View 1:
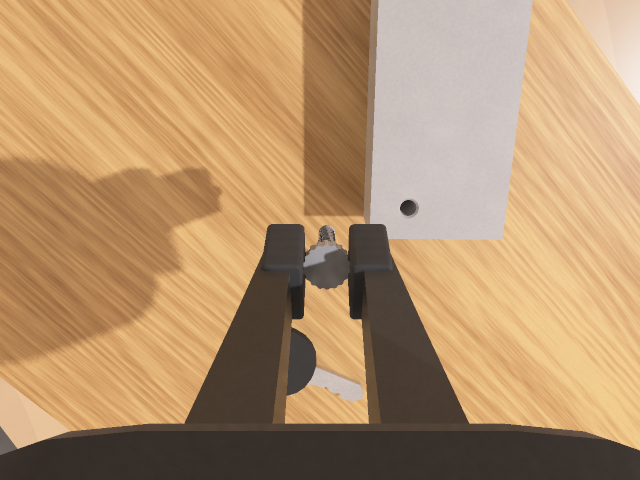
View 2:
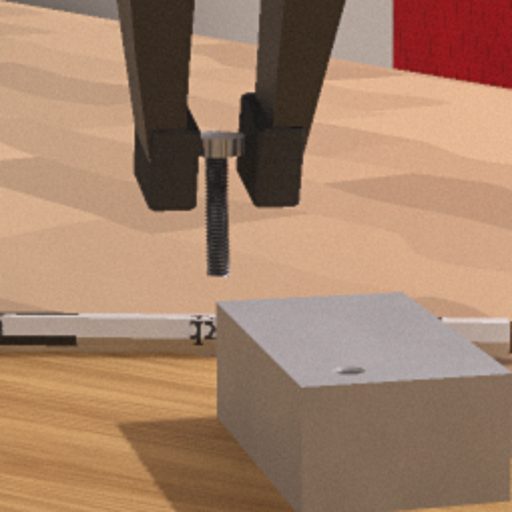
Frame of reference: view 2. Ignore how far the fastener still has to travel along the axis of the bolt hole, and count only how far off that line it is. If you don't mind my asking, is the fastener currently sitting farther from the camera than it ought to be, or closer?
closer

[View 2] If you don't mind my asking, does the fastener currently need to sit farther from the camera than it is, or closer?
farther

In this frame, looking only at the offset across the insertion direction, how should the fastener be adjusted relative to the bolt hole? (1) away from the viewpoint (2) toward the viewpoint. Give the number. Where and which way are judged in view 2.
1

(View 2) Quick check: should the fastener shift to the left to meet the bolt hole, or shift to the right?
It should shift to the right.

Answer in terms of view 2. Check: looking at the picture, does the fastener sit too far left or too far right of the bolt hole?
Too far left

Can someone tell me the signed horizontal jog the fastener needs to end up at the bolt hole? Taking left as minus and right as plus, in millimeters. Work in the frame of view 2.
+21.6 mm
